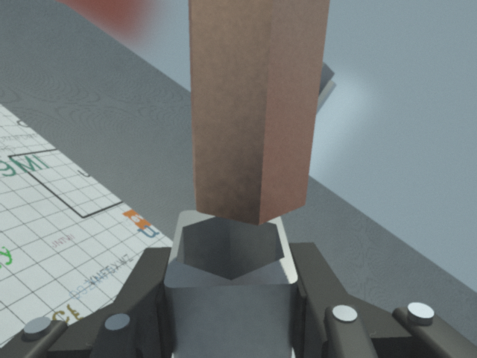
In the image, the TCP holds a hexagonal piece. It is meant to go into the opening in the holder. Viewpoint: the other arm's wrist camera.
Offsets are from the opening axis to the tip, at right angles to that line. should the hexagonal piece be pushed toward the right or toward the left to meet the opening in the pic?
toward the left
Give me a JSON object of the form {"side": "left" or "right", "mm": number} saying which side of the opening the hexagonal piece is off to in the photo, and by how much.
{"side": "right", "mm": 4.4}
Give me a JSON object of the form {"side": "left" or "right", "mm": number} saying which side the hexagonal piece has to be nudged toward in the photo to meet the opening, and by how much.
{"side": "left", "mm": 4.4}
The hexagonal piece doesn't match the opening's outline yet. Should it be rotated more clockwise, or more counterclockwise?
It should be rotated more clockwise.
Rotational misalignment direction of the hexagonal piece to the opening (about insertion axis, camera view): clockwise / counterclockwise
counterclockwise
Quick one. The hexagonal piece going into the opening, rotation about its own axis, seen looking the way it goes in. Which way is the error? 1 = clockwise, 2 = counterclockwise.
2
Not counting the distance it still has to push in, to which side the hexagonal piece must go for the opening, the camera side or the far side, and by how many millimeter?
To the far side, 2.8 mm.
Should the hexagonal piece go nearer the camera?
No
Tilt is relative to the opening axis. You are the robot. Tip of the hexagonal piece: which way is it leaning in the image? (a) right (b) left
b
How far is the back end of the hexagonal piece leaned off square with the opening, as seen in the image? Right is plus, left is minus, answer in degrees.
2.3°
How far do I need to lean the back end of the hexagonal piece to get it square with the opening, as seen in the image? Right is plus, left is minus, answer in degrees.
-2.3°
